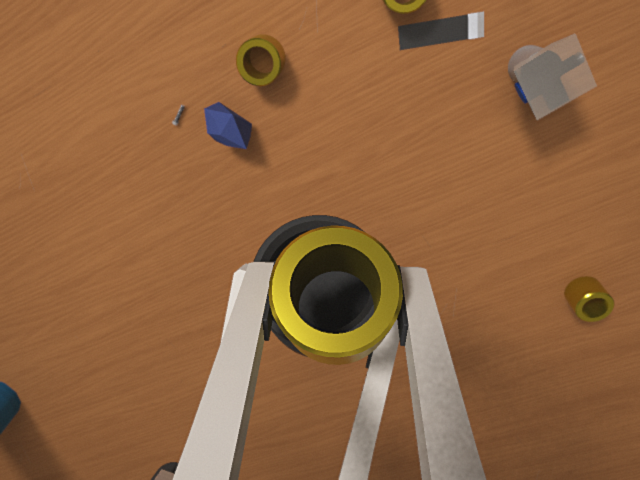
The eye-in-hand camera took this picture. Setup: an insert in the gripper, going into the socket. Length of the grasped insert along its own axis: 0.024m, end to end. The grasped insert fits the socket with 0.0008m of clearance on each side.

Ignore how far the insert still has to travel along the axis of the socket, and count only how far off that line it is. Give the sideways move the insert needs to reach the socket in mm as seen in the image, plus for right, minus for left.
-5 mm
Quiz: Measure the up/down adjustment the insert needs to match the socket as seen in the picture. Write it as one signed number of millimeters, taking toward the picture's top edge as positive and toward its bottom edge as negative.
+10 mm
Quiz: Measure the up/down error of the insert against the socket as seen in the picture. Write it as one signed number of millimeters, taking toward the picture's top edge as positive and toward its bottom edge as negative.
-10 mm
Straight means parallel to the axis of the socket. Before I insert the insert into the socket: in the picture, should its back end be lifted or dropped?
Lifted
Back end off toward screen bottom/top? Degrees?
Toward screen bottom, 2°
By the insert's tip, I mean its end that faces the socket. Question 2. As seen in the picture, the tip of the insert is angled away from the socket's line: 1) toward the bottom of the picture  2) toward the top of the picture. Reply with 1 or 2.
2
